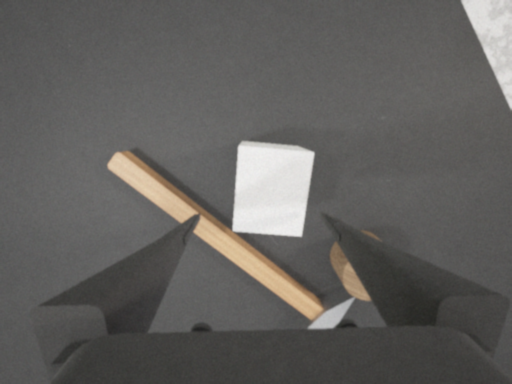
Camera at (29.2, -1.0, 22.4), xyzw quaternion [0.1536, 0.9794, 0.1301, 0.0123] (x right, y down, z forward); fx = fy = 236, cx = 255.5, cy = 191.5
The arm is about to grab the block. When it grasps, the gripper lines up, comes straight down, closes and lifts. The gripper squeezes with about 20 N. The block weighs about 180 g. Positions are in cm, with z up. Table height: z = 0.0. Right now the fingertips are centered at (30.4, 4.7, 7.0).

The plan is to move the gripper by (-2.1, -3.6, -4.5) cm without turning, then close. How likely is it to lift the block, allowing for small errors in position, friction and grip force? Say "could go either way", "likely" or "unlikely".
likely

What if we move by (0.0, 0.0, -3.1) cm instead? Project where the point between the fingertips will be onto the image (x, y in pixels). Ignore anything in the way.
(258, 201)

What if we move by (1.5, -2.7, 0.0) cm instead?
(226, 184)

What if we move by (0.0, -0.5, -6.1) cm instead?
(256, 187)

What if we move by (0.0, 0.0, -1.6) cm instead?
(259, 207)

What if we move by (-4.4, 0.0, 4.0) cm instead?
(343, 217)

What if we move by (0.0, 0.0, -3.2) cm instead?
(258, 201)

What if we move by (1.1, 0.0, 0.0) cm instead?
(245, 219)

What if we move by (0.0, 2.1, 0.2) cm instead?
(268, 242)
